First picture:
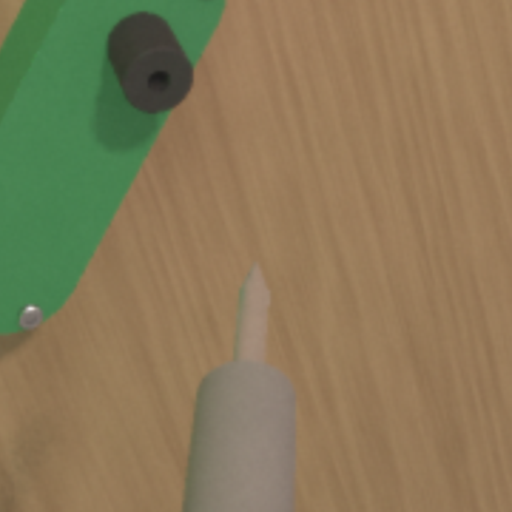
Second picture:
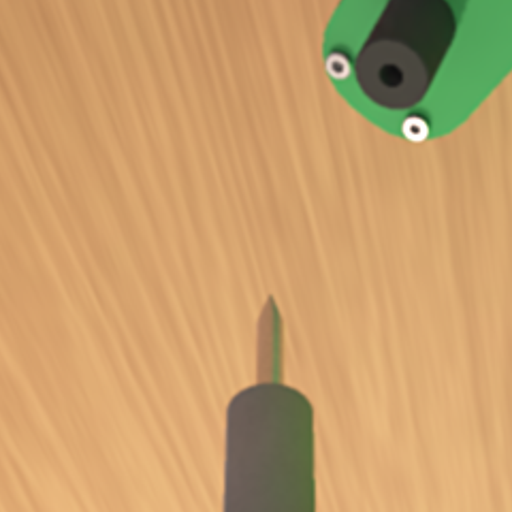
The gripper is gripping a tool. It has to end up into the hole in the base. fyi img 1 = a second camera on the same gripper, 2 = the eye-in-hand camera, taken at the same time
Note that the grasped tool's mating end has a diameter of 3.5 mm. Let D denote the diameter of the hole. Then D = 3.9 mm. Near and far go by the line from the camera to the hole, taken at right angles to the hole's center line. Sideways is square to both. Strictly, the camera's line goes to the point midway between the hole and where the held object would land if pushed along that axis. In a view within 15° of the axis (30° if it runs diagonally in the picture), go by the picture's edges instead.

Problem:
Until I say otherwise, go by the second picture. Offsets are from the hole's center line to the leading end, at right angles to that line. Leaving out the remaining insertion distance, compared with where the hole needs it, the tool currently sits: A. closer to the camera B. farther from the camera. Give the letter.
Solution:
B
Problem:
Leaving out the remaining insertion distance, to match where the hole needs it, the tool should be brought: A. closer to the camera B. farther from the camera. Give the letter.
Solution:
A
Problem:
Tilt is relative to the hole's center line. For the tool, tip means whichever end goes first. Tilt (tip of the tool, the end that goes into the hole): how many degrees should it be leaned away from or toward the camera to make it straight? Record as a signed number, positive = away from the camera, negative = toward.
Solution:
-9.4°
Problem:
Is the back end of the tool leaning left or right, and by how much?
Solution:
Right, 18.3°
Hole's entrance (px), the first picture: [159, 81]
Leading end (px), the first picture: [255, 263]
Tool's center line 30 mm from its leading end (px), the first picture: [241, 471]
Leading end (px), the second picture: [270, 295]
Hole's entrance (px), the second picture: [391, 75]
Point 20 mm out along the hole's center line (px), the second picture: [347, 155]
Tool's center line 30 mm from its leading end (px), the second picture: [269, 470]
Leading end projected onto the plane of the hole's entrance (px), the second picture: [388, 79]
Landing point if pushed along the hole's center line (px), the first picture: [161, 77]
